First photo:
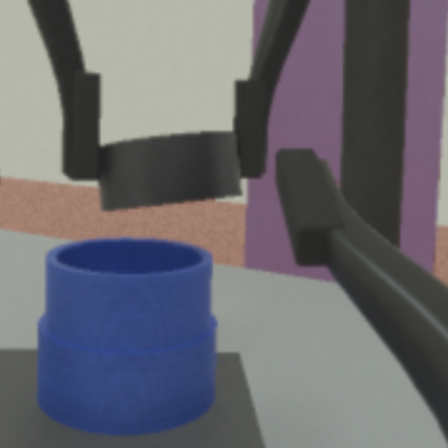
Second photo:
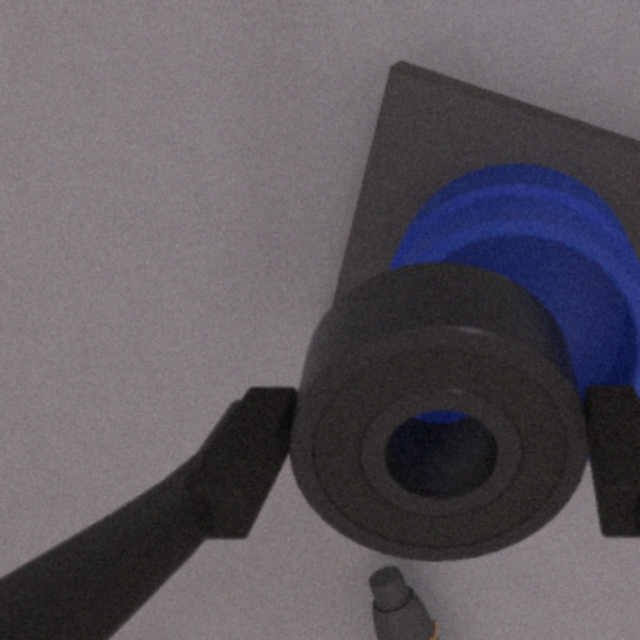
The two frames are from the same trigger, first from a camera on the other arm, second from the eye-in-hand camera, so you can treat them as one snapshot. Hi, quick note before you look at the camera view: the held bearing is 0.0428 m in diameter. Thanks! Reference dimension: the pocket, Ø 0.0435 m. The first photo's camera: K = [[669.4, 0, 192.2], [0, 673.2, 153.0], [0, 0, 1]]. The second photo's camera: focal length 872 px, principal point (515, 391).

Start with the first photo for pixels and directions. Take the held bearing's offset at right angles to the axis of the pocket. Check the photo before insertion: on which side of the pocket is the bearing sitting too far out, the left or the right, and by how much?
The right, 12.2 mm
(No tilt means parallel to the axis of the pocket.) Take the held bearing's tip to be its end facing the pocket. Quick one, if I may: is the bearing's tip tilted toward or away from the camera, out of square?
Toward
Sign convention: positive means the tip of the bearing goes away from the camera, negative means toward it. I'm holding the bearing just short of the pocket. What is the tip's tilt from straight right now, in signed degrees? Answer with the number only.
-9
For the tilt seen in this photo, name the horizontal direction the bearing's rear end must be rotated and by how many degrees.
Right, 8°
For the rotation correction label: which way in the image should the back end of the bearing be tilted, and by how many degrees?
Right, 8°
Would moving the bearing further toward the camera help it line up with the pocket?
Yes
